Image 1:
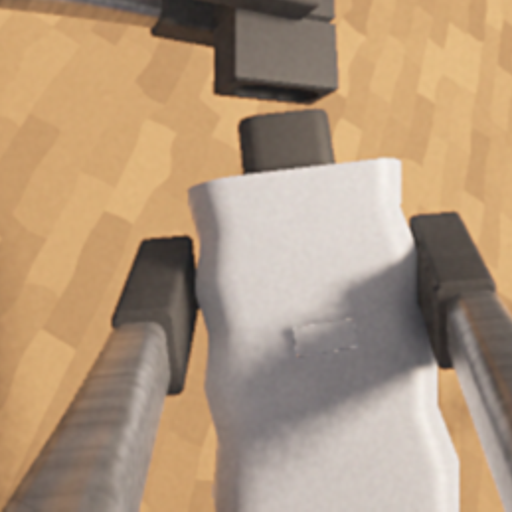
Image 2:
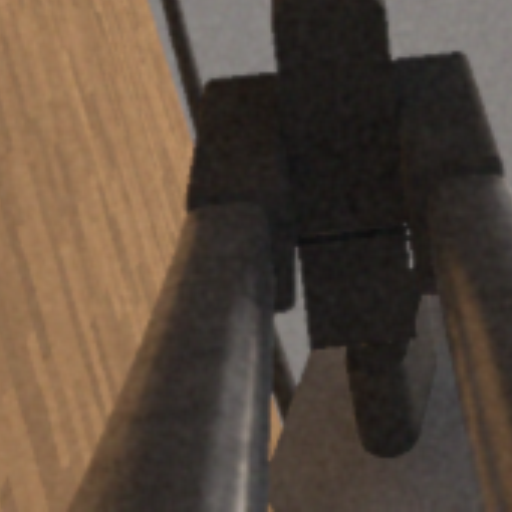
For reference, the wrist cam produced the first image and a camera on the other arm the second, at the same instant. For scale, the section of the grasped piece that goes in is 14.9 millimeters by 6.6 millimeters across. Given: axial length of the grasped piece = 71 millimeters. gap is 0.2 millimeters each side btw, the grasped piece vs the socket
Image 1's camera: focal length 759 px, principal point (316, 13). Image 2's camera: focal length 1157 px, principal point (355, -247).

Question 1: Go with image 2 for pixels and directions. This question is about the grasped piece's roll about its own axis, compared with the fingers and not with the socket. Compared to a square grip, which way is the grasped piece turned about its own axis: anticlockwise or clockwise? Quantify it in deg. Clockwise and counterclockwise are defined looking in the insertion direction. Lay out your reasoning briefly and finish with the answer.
Across its tip, its midline runs from (357, 313) to (415, 320)
Square in the fingers, that would run from (358, 310) to (414, 324)
So it's rolled about 9° clockwise
Final answer: Clockwise, 9°
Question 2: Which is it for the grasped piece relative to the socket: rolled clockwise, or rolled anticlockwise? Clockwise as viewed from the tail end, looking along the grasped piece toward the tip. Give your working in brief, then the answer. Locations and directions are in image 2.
Across its tip, its midline runs from (357, 313) to (415, 320)
Matched to the socket, that would run from (356, 321) to (415, 312)
So it's rolled about 19° anticlockwise
Final answer: Anticlockwise
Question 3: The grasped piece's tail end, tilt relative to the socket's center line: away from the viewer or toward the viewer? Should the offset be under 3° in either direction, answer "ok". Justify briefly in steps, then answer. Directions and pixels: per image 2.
Tip at (386, 317)
20 mm back along its center line: (408, 456)
If it were straight, that would be at (401, 473)
The difference has a component of 15.1 px away from the viewer
At about 7.75 px/mm, that's 15.1 / 7.75 = 1.9 mm
Its tail end leans asin(1.9 / 20) = 5° that way, so its tip points toward the viewer
Final answer: Away
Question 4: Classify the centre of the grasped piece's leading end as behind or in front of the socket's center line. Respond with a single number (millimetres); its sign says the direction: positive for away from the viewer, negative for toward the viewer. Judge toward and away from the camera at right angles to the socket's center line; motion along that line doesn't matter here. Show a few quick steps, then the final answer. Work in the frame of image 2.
Image 2: tip at (386, 317), socket at (358, 280)
Image 1: tip at (282, 116), socket at (276, 93)
Let g be the gap along the axis, d the offset away from image 2's camera, and s the offset to the right in image 2
s ≈ 2.5 mm
In image 2 it looks 3.7 mm out along the axis: 0.78 g - 0.63 d + 0.01 s = 3.7
In image 1 it looks 0.9 mm across the axis (right is positive): 0.9 d + 0.43 s = 0.9
Solving: g = 4.6 mm, d = -0.2 mm
Final answer: -0.2
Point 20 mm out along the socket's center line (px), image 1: (278, 216)
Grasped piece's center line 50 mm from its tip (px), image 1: (331, 470)
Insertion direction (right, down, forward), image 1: [-0.04, -0.92, 0.39]
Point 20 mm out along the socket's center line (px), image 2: (374, 439)
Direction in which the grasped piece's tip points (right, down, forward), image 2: [-0.13, -0.93, -0.34]
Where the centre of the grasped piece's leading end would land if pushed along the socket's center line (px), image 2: (382, 279)
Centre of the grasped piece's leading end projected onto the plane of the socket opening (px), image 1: (281, 89)
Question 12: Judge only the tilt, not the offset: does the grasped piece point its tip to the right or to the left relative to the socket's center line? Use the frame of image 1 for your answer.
Left
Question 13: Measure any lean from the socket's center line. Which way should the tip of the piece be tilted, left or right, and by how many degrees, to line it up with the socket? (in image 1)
Right, 6 degrees
